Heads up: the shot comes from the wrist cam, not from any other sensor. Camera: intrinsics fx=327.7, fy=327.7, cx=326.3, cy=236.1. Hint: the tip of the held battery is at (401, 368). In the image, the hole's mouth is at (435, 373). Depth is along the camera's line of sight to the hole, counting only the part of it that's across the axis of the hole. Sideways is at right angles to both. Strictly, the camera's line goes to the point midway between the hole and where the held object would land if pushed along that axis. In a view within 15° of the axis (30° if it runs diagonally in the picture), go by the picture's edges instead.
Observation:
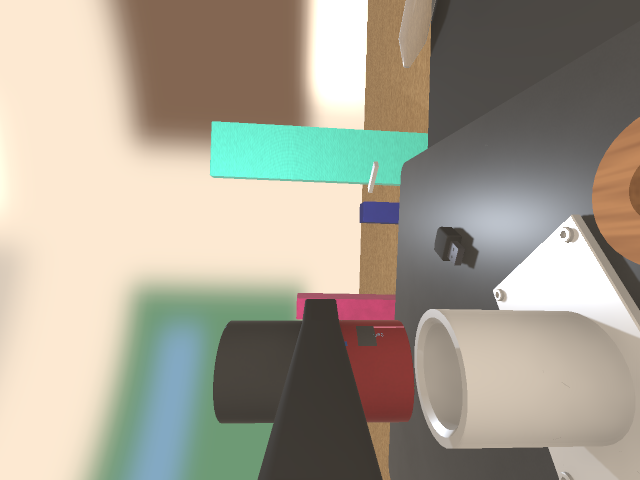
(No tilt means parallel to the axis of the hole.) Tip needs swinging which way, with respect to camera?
Away from the camera.
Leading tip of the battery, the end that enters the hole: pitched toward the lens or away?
Toward the lens
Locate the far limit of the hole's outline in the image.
(419, 373)
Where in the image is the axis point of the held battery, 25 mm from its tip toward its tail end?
(330, 368)
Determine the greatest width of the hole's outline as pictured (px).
108
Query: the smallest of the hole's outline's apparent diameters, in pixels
38
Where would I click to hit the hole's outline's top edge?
(430, 323)
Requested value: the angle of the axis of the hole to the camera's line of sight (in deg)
68
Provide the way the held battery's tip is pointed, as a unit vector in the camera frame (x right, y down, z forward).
[1.00, 0.00, 0.02]
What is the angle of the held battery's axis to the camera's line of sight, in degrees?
77
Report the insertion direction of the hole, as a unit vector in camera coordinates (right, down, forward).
[1.00, 0.03, 0.07]
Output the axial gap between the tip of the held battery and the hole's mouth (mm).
12.1
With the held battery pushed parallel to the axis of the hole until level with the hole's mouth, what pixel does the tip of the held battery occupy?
(435, 368)
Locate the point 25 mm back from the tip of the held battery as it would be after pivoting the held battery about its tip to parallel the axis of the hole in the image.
(331, 368)
